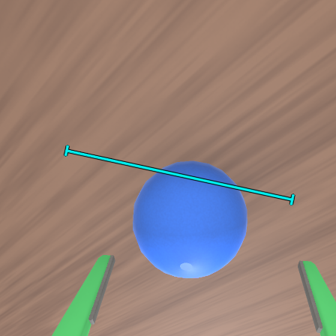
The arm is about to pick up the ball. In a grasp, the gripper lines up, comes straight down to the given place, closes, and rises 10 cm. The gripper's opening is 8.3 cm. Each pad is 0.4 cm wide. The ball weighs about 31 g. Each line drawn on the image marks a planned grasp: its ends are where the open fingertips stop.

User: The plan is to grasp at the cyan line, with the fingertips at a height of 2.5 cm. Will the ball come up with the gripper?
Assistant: No.
